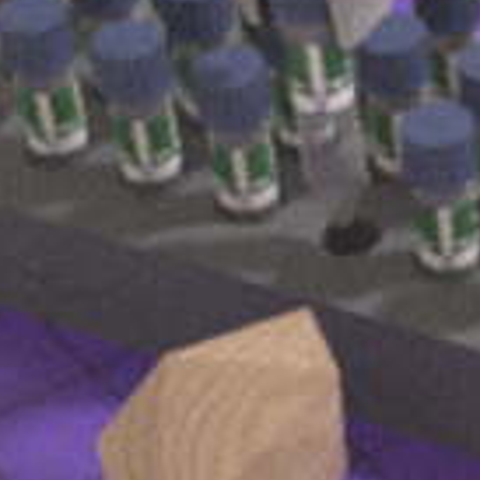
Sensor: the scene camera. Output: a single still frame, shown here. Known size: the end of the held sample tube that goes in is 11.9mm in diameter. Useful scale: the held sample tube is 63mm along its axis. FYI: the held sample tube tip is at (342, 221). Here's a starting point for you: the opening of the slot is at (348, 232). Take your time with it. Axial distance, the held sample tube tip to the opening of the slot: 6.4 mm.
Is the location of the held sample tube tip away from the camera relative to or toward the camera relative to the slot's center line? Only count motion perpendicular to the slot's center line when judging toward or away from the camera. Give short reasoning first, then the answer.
Tip at (342, 221), slot at (348, 232)
Gap along the axis ≈ 6.4 mm
Pushed straight in, it lands at (345, 245)
Its miss has a component of 13.0 px toward the camera
Scale that way ≈ 3.07 px/mm
Offset = 13.0 / 3.07 = 4.2 mm
Final answer: Toward

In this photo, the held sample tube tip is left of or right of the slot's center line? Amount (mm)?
Left, 1.0 mm
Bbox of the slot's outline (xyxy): [318, 213, 379, 251]
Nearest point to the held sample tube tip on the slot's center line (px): (345, 208)
